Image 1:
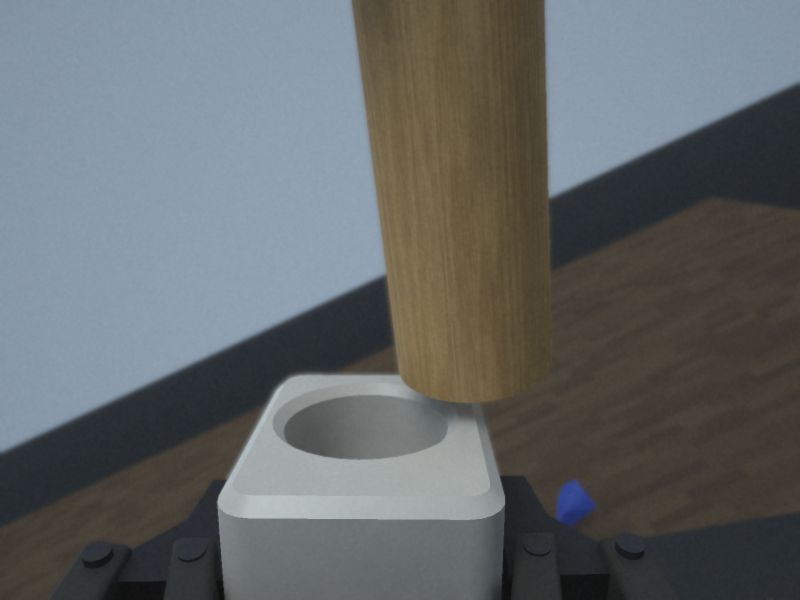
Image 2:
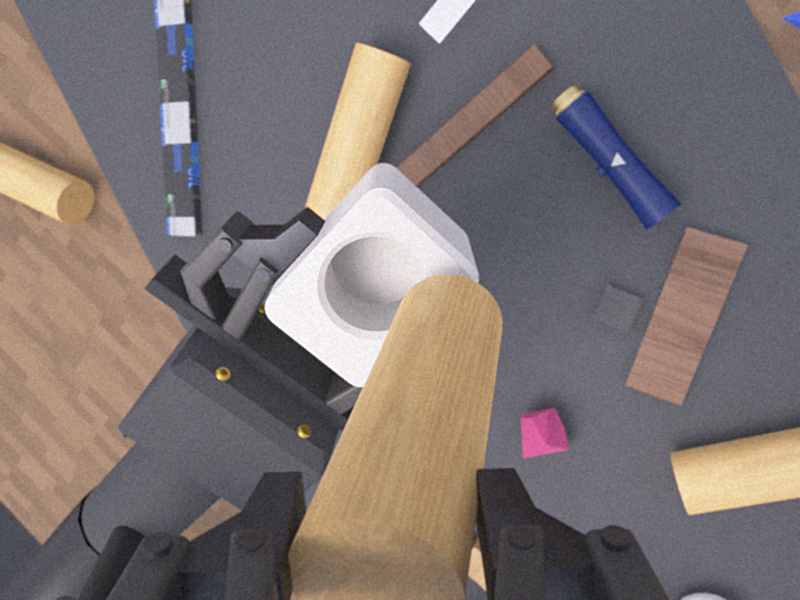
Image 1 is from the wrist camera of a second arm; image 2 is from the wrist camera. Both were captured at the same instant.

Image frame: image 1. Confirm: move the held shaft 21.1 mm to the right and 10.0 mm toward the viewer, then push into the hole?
Not yet. That move goes the wrong way. Tilt the held shaft's back end 5.9° to the right and 10.2° away from the viewer, pivoting on its tip. Shift the held shaft 21.1 mm to the left and 10.0 mm toward the viewer. Then push it straight in.
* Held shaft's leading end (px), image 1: (473, 360)
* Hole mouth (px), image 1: (366, 415)
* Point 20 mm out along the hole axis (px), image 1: (364, 314)
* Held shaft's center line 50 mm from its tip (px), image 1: (454, 106)
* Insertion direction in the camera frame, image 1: [0.00, 0.97, 0.24]
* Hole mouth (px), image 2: (375, 288)
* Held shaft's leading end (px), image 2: (449, 321)
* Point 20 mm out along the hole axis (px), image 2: (372, 316)
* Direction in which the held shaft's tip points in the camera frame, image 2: [0.20, -0.44, 0.87]
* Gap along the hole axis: 7.9 mm
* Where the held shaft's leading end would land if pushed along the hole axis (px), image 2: (448, 310)
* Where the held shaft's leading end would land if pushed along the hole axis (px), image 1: (473, 397)
